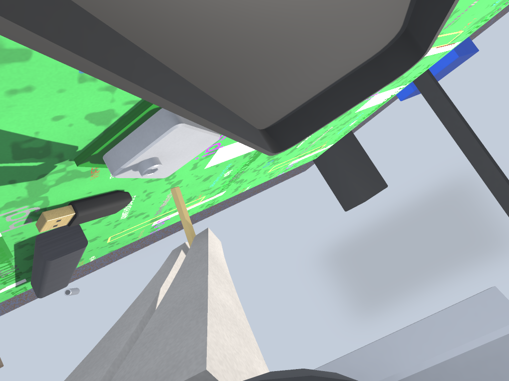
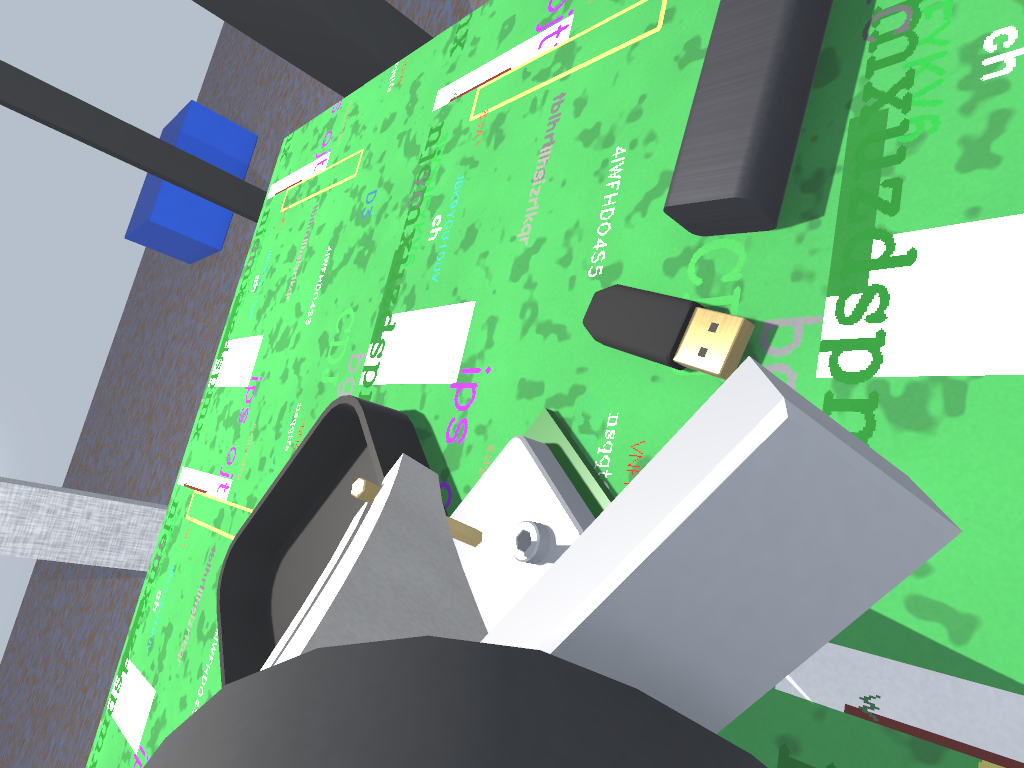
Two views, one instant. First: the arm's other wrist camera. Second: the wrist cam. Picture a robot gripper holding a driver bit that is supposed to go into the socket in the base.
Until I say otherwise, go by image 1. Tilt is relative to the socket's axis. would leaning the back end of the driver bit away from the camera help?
no
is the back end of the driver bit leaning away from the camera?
yes
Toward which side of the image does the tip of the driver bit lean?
Right
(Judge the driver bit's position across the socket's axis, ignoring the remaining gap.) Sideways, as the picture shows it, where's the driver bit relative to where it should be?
Too far right
